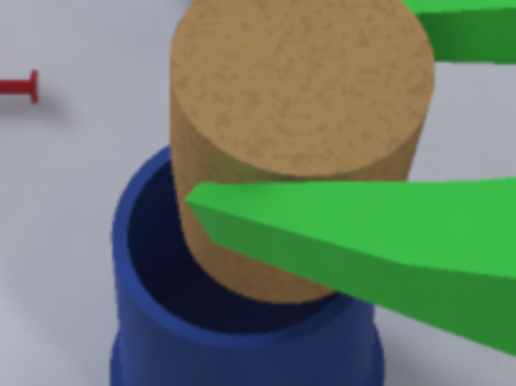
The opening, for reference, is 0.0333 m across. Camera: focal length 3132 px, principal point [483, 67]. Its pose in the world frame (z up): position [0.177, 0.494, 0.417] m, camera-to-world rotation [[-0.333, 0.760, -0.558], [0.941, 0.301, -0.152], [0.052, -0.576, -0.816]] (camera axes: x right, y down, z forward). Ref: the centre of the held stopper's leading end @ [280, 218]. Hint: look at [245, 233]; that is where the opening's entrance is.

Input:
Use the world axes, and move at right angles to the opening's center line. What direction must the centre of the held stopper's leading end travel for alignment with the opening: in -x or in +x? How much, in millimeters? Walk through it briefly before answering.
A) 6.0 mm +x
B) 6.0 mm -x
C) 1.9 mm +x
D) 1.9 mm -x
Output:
Move right ≈ -5.1 mm, along [-0.38, 0.93, 0.00]
Move away from the camera ≈ 0.0 mm, along [-0.93, -0.38, 0.00]
x: -5.1 × -0.38 + 0.0 × -0.93 = 1.9 mm
=> C

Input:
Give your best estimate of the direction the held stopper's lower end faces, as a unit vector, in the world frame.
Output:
[0.04, -0.07, -1.00]

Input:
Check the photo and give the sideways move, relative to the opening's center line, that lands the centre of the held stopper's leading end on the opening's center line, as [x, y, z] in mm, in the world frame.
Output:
[1.9, -4.7, 0.0]

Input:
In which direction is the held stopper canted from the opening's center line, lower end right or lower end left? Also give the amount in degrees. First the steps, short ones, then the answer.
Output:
Lower end at [280, 218]
30 mm back along its center line: [298, 96]
If it were straight, that would be at [280, 97]
The difference has a component of 17.9 px right
At about 7.54 px/mm, that's 17.9 / 7.54 = 2.4 mm
Its tail end leans asin(2.4 / 30) = 5° that way, so its lower end points left
=> 5° left
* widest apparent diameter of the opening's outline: 235 px
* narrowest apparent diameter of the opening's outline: 198 px
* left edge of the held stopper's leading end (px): [182, 215]
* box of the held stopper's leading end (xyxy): [183, 137, 378, 302]
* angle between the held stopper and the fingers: 50°
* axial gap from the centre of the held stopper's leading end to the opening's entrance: 3.8 mm
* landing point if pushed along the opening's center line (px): [280, 233]
